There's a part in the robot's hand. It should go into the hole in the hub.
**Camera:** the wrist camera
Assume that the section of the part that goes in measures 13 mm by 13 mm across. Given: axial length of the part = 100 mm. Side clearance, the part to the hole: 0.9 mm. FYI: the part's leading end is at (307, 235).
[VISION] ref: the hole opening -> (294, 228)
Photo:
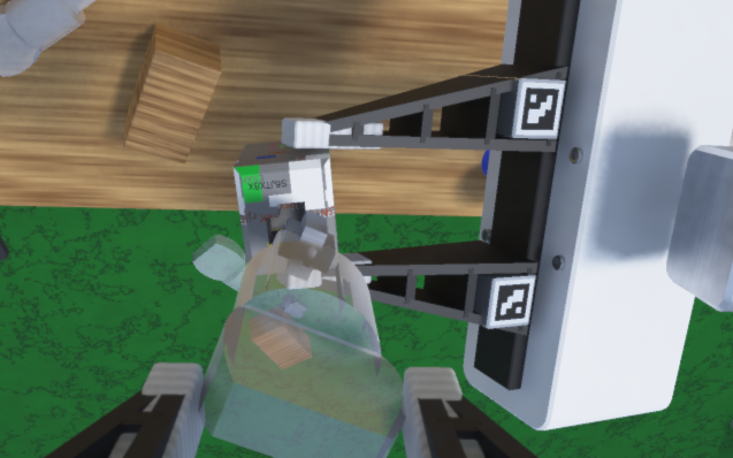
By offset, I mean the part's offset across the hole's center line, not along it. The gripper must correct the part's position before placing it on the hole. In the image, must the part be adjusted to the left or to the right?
To the left
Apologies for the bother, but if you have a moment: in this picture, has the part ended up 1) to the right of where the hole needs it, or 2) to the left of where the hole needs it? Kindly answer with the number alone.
1
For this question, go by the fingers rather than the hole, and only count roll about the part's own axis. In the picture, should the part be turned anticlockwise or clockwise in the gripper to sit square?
anticlockwise
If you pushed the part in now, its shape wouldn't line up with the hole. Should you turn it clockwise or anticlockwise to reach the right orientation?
Turn it anticlockwise.
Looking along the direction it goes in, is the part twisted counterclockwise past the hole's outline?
No.
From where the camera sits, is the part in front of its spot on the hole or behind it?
in front
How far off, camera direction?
1.5 mm too close to the camera.
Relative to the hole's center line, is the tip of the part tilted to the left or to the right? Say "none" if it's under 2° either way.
none
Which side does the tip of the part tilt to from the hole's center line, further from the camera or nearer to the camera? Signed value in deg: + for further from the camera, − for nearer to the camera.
0
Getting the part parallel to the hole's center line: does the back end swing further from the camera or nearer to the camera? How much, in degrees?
0°
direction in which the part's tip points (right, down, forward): [0.00, -0.38, 0.93]
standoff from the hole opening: 10.1 mm
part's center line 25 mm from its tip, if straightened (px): (305, 266)
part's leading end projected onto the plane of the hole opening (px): (307, 225)
